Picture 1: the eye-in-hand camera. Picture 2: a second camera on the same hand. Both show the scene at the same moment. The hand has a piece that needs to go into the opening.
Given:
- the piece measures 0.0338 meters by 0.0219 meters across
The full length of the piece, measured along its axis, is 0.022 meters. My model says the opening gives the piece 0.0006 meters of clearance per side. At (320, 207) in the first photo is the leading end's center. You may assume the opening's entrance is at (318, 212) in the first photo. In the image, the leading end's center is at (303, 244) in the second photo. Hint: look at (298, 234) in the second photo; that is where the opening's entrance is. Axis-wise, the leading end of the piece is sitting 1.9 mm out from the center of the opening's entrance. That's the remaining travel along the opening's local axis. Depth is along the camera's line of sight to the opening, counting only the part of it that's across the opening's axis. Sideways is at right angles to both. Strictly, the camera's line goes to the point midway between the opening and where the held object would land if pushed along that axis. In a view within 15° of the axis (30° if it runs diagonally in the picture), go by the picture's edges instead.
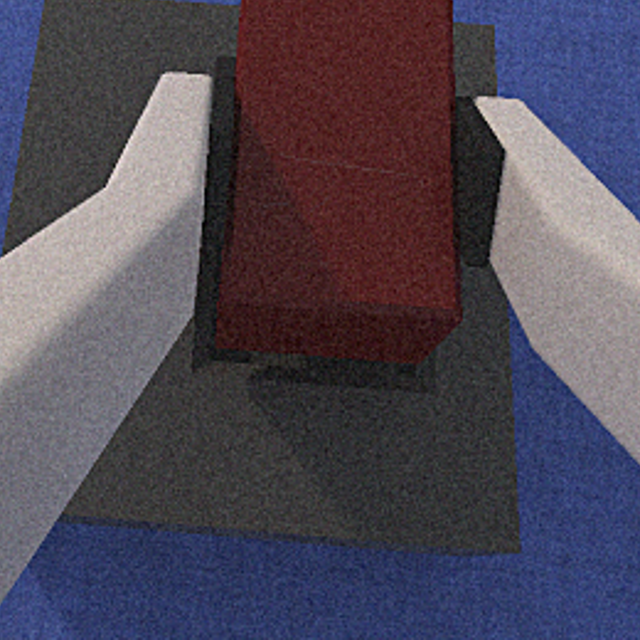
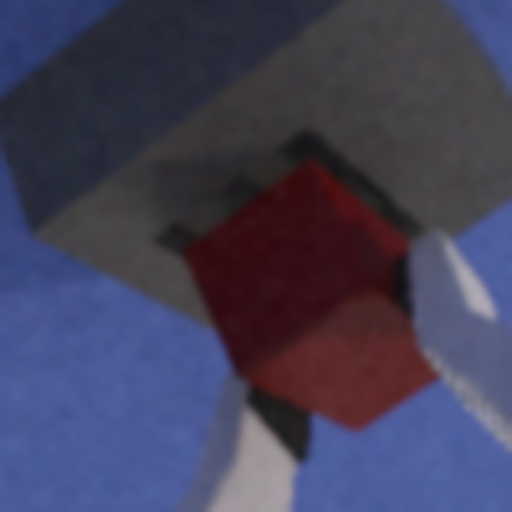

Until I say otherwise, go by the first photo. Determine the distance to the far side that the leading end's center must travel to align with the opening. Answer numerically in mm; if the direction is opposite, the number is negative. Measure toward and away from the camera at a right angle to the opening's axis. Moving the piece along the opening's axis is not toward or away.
0.0
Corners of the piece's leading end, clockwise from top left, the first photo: (241, 75), (407, 87), (409, 357), (222, 342)
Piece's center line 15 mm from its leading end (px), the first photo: (336, 160)
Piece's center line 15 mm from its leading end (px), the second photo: (344, 326)
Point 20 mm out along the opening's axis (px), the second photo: (351, 344)
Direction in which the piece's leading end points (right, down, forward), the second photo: [-0.39, -0.77, 0.50]
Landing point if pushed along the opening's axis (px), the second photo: (298, 234)
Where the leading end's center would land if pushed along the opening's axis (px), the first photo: (318, 212)
